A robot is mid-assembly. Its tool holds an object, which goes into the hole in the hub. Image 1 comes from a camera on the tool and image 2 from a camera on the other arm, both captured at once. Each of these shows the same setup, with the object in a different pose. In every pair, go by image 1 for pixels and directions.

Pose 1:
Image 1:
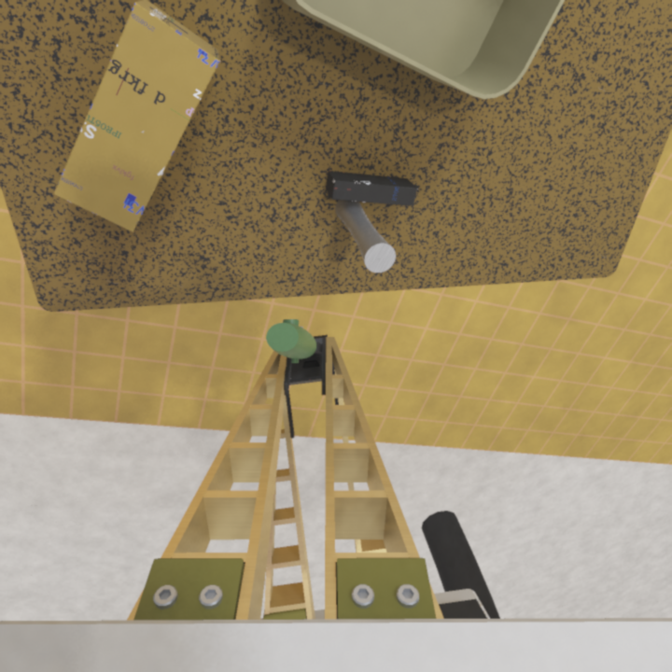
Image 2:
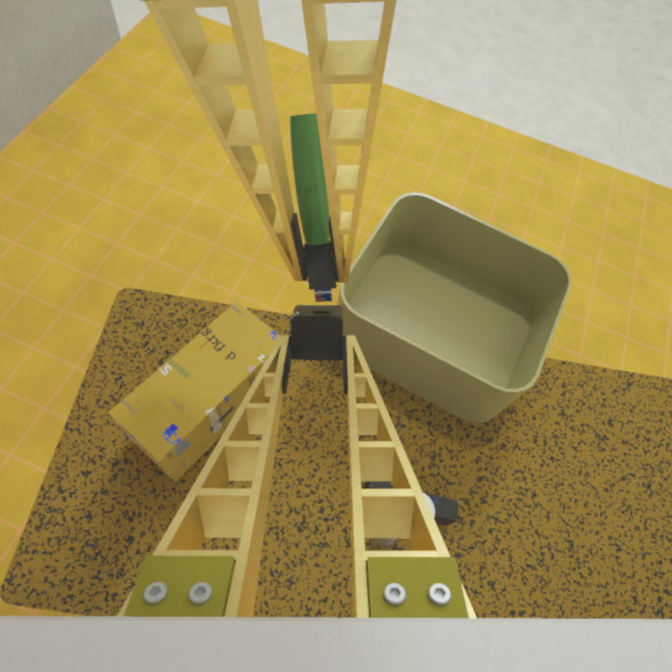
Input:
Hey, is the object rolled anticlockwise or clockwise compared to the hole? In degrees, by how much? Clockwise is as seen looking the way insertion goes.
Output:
Clockwise, 7°

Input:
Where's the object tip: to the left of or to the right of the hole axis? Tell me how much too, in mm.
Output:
Right, 0.2 mm

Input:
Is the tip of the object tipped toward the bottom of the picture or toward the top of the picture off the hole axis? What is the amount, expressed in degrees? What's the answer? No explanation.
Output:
Up, 4°

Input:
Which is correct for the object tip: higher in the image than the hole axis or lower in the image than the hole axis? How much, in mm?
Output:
Higher, 5.2 mm

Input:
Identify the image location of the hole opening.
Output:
[311, 364]

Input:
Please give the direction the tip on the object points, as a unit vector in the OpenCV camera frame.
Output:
[0.07, 0.08, 0.99]

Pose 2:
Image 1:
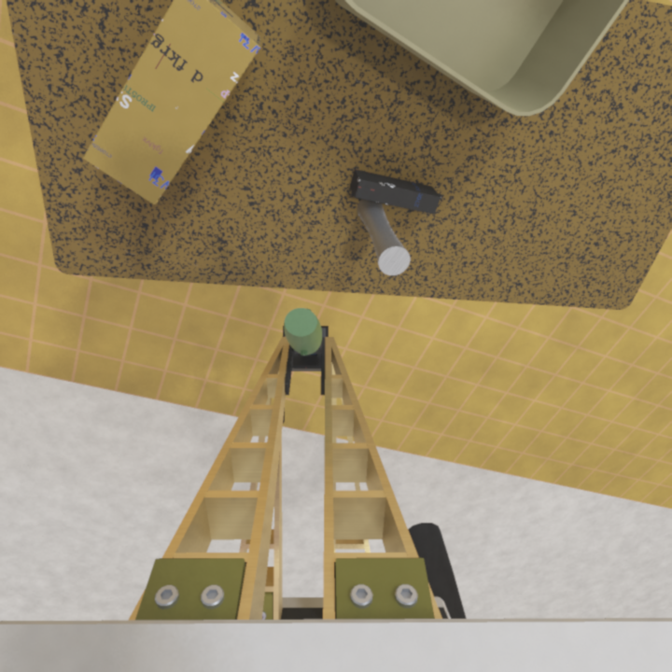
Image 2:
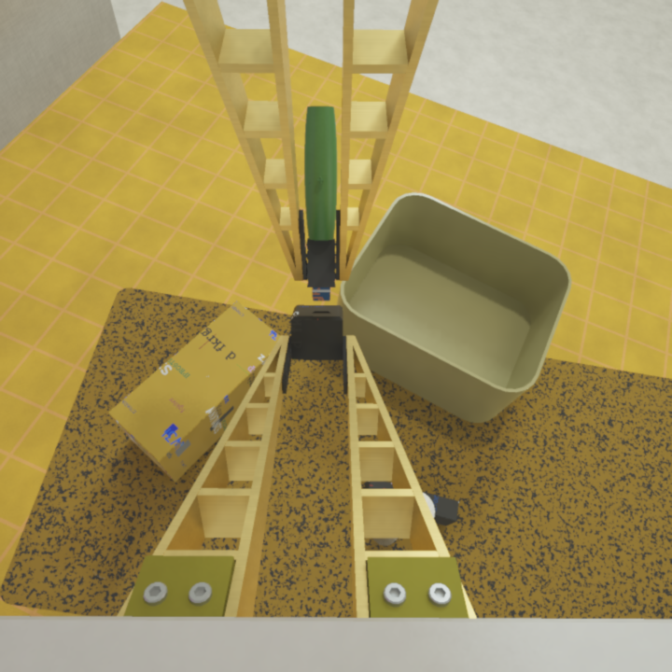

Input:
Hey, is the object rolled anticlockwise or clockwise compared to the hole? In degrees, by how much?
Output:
0°

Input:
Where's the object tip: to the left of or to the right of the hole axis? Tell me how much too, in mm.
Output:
0.0 mm

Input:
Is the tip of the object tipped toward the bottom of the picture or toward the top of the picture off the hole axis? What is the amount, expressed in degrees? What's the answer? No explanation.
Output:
0°

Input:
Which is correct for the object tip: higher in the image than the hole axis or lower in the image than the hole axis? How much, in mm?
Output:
0.0 mm

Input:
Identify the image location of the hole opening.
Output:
[308, 352]

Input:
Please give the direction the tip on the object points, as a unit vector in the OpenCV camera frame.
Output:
[-0.02, 0.15, 0.99]

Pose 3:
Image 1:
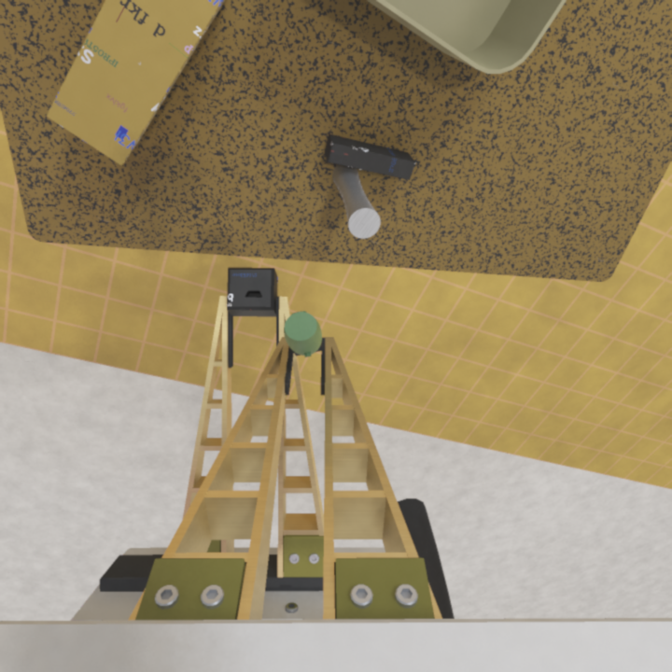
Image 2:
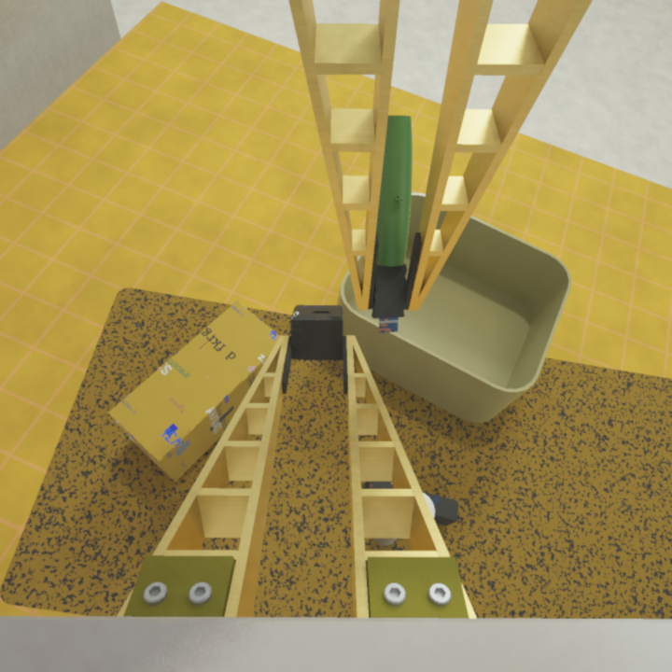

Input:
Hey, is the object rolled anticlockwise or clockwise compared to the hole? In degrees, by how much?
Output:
Anticlockwise, 12°

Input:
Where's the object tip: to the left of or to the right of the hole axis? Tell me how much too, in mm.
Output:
Right, 21.4 mm

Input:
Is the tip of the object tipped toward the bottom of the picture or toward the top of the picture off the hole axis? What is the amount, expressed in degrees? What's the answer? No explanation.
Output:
0°

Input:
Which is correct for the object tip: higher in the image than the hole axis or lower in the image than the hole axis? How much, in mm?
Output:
Lower, 22.1 mm

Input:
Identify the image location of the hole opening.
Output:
[253, 294]

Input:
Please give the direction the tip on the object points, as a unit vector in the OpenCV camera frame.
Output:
[-0.02, 0.13, 0.99]

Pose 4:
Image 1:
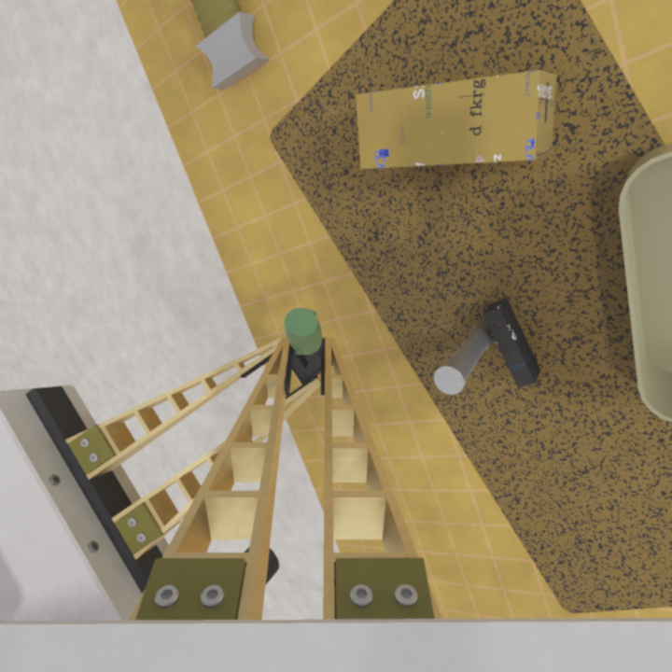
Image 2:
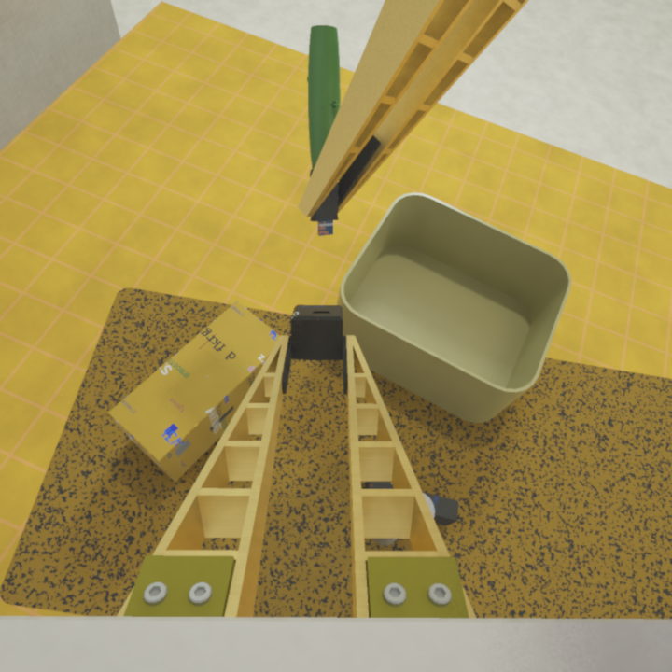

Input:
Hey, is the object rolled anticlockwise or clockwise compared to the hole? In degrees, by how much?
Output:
Anticlockwise, 40°

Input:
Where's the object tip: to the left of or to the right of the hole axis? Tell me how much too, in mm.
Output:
Right, 3.2 mm

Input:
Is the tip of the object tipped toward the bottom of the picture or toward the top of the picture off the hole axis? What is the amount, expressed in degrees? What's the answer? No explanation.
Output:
0°

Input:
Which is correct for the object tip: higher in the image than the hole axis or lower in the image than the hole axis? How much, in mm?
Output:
Higher, 0.9 mm

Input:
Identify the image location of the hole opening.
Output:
[303, 360]

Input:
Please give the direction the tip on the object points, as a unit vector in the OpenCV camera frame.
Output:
[-0.02, 0.15, 0.99]
